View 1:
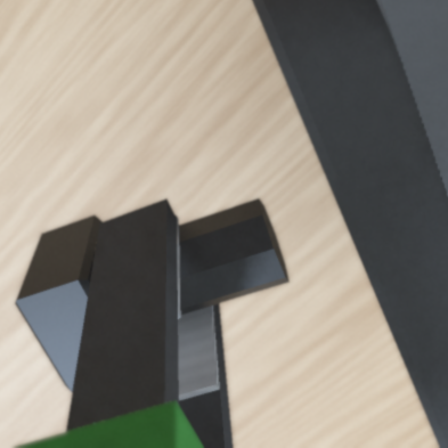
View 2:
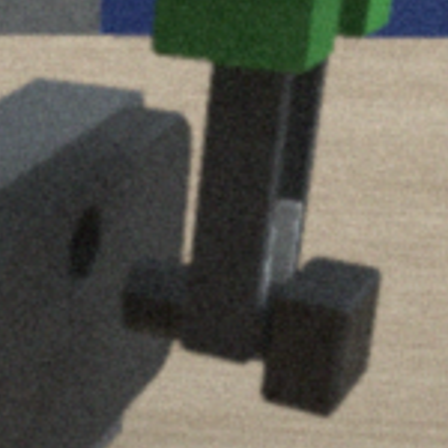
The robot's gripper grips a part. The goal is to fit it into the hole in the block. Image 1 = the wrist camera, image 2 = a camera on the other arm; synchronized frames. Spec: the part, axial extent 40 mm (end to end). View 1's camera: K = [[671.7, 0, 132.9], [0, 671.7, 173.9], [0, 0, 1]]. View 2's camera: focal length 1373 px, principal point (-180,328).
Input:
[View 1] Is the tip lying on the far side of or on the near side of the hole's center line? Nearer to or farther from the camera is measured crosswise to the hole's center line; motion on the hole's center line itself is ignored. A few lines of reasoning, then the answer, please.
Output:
View 1: tip at (274,240), hole at (354,244)
View 2: tip at (136,292), hole at (85,248)
Let g be the gap along the axis, d the offset away from view 1's camera, and s the offset downward in view 1
s ≈ -4.6 mm
In view 1 it looks 10.8 mm out along the axis: 1.0 g = 10.8
In view 2 it looks 6.0 mm across the axis (down is positive): 0.55 d - 0.84 s = 6.0
Solving: g = 10.8 mm, d = 3.9 mm
Final answer: far side

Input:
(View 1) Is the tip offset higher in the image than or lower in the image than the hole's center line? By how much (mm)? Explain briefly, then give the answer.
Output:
Tip at (274,240), hole at (354,244)
Gap along the axis ≈ 10.9 mm
Pushed straight in, it lands at (342,215)
Its miss has a component of 31.5 px toward the top of the picture
Scale that way ≈ 6.84 px/mm
Offset = 31.5 / 6.84 = 4.6 mm
Final answer: higher, 4.6 mm
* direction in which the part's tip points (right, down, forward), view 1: [0.91, -0.33, -0.24]
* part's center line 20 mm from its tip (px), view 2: (243,317)
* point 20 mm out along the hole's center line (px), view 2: (191,268)
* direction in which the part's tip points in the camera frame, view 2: [-0.81, -0.23, 0.54]
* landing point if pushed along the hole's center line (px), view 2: (80,281)
